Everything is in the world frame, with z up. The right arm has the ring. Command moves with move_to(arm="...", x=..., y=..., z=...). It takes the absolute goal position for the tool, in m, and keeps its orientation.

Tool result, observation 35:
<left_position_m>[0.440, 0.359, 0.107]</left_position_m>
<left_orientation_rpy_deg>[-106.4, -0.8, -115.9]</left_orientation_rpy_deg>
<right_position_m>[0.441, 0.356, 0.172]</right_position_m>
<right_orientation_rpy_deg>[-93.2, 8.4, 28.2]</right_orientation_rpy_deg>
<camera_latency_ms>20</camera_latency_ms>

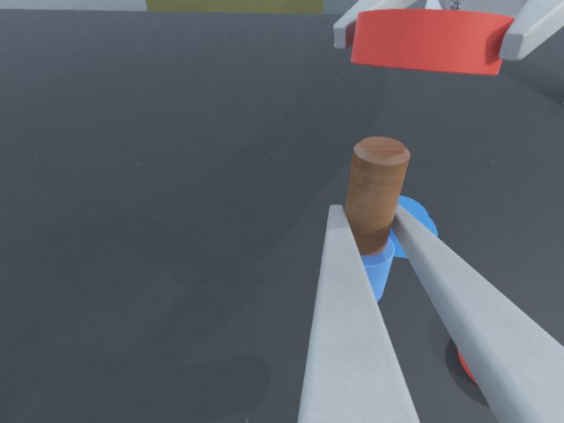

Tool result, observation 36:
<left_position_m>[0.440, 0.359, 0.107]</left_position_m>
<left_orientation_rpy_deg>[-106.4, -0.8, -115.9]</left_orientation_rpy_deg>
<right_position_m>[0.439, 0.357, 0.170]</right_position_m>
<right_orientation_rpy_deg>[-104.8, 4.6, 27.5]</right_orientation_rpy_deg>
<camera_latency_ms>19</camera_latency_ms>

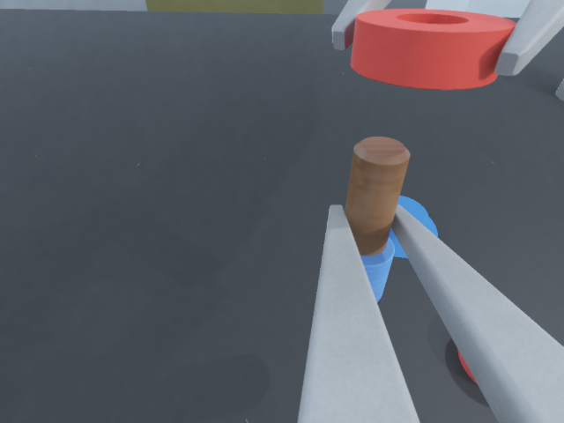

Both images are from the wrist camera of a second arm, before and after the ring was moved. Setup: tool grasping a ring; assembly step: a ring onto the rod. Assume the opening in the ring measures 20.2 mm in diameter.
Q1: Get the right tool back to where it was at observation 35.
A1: move_to(arm="right", x=0.441, y=0.356, z=0.172)
